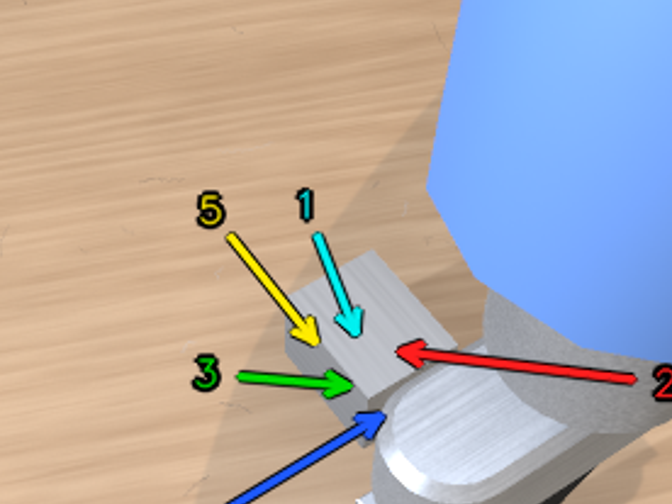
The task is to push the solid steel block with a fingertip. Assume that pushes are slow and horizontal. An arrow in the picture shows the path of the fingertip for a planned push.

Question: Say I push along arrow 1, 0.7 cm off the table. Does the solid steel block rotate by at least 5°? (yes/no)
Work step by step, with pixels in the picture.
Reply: The push goes from (317, 236) to (355, 332).
In the picture, it goes mostly down.
The center of mass is at (367, 348). Projected to the push's height, it's at (366, 361).
The push's line passes through the center of mass.
Pushing down, through the center of mass, slides it with almost no turn.
Answer: no
